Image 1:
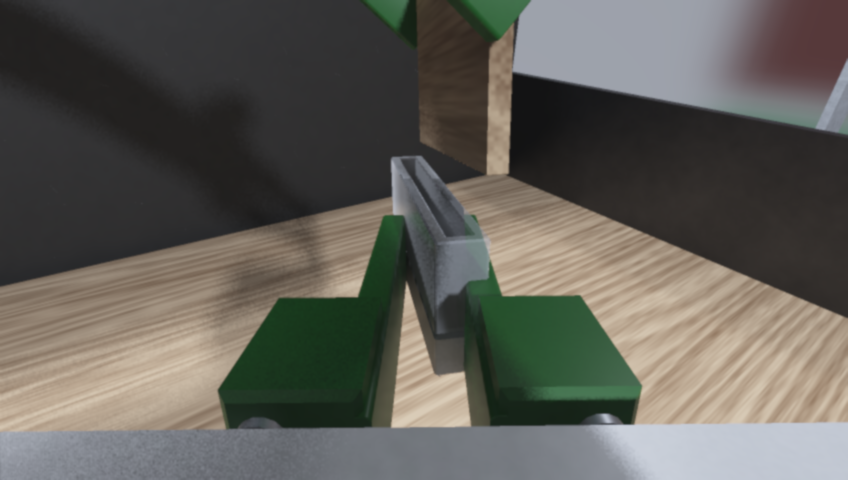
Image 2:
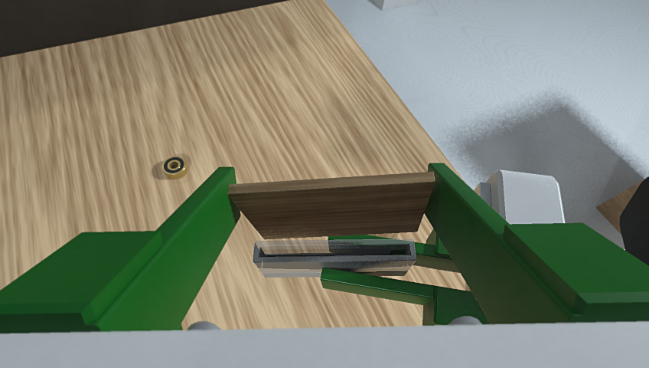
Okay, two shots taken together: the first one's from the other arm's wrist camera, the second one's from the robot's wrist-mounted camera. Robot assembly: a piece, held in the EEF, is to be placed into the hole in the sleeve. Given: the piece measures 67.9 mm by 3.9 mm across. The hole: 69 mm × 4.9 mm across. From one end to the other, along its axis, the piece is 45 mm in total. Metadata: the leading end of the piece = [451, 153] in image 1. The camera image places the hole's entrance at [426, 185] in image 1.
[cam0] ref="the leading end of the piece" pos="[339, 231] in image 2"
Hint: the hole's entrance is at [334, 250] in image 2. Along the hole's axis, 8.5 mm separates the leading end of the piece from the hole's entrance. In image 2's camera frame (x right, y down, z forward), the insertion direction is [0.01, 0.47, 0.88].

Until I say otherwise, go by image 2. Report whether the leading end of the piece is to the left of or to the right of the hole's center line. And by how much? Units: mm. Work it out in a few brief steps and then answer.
Leading end at [339, 231], hole at [334, 250]
Gap along the axis ≈ 8.5 mm
Pushed straight in, it lands at [339, 238]
Its miss has a component of 4.6 px right
Scale that way ≈ 2.15 px/mm
Offset = 4.6 / 2.15 = 2.1 mm
Answer: Right, 2.1 mm

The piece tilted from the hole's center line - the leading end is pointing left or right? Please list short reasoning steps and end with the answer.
Leading end at [339, 231]
30 mm back along its center line: [333, 203]
If it were straight, that would be at [340, 202]
The difference has a component of 7.1 px left
At about 2.72 px/mm, that's 7.1 / 2.72 = 2.6 mm
Its tail end leans asin(2.6 / 30) = 5° that way, so its leading end points right
Answer: Right

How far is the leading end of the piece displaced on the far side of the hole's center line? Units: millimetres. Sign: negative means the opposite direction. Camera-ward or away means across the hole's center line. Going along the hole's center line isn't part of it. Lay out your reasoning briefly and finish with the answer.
Image 2: leading end at [339, 231], hole at [334, 250]
Image 1: leading end at [451, 153], hole at [426, 185]
Let g be the gap along the axis, d the offset away from image 2's camera, and s the offset to the right in image 2
s ≈ 2.1 mm
In image 2 it looks 8.1 mm out along the axis: 0.3 g + 0.95 d - 0.02 s = 8.1
In image 1 it looks 7.8 mm out along the axis: 0.96 g + 0.04 d - 0.26 s = 7.8
Solving: g = 8.4 mm, d = 5.9 mm
Answer: 5.9

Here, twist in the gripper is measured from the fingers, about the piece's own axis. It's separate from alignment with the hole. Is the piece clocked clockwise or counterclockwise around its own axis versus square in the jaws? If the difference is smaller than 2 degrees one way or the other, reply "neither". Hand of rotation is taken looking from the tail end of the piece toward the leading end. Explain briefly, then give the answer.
Across its leading end, its midline runs from [264, 235] to [416, 227]
Square in the fingers, that would run from [264, 235] to [416, 227]
So it's rolled about 0°
Answer: neither
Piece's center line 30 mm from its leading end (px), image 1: [450, 18]
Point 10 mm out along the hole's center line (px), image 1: [426, 146]
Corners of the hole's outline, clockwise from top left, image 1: [400, 158], [415, 157], [472, 234], [446, 236]
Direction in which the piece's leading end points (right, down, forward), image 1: [0.02, 0.95, 0.31]
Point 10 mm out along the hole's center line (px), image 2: [334, 243]
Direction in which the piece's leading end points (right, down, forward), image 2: [0.10, 0.47, 0.88]
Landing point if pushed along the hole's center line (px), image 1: [450, 187]
